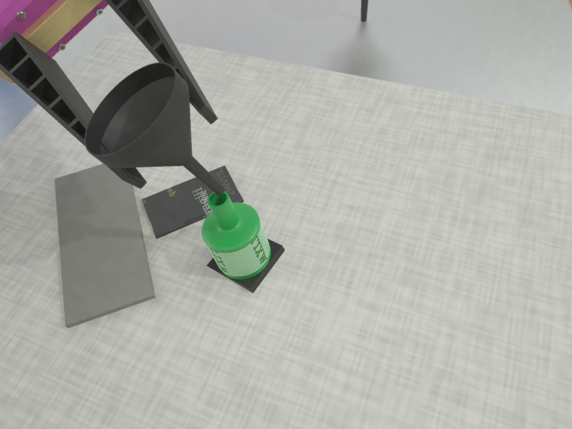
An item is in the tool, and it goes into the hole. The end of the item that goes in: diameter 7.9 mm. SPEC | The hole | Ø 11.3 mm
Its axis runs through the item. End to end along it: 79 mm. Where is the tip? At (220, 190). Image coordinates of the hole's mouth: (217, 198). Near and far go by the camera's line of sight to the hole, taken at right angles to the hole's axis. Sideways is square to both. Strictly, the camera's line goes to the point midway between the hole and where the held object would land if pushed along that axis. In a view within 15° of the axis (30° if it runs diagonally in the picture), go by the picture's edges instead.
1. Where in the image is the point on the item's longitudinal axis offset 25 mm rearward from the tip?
(195, 168)
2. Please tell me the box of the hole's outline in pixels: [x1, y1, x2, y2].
[209, 192, 226, 205]
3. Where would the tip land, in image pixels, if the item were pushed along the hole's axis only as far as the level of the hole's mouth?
(222, 195)
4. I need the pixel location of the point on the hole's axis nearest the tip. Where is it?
(215, 193)
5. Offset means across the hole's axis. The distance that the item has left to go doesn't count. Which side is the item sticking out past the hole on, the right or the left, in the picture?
right
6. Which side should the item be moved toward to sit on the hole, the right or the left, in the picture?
left
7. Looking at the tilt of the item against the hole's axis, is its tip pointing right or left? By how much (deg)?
18° right
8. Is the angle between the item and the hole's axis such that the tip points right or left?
right
